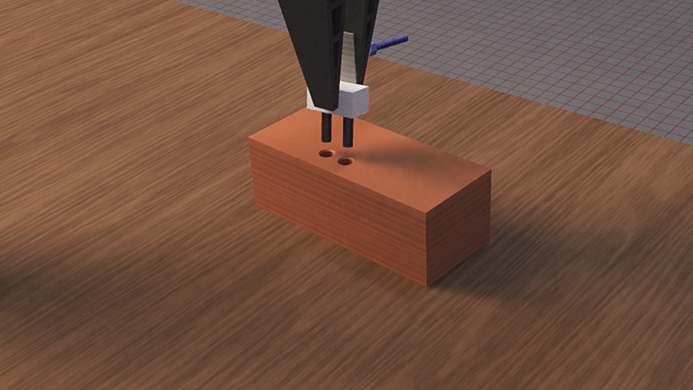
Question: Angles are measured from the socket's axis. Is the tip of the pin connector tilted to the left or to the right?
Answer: The tip is tilted to the left.
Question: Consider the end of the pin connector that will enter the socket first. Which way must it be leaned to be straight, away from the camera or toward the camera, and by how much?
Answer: Away from the camera, 11°
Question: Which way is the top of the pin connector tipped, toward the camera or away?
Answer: away
